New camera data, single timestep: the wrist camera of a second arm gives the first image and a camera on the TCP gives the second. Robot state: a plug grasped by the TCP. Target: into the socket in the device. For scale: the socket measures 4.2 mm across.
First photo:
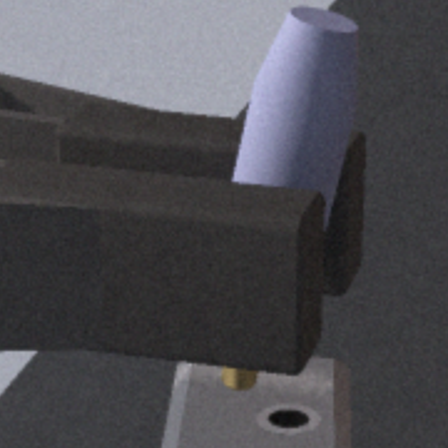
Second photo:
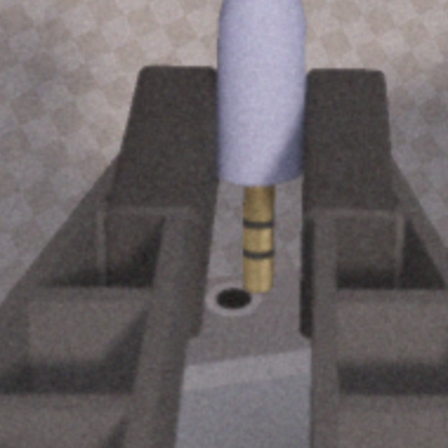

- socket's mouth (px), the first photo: [288, 419]
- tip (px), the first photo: [237, 384]
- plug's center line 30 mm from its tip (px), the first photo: [304, 102]
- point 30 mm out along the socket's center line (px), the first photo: [294, 134]
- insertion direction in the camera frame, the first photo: [-0.05, 0.90, 0.42]
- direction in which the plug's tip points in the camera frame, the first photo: [-0.25, 0.86, 0.44]
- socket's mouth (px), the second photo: [233, 298]
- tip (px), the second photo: [258, 289]
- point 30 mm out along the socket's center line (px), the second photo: [234, 68]
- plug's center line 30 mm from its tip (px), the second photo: [261, 28]
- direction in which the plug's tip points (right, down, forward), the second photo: [-0.03, 0.98, 0.19]
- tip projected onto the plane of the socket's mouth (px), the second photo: [257, 323]
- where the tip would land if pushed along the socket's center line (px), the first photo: [236, 426]

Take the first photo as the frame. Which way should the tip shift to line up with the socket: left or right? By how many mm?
right, 5 mm

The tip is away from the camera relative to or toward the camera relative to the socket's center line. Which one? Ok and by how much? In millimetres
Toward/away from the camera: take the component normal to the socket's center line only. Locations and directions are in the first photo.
toward, 2 mm

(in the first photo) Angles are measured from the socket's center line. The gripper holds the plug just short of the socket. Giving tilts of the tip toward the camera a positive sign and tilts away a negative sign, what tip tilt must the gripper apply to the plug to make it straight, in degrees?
+2.7°

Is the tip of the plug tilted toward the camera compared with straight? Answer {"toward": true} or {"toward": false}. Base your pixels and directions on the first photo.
{"toward": false}

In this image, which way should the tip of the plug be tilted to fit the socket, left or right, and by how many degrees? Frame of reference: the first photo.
Right, 11.4 degrees

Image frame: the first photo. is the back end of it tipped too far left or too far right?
right
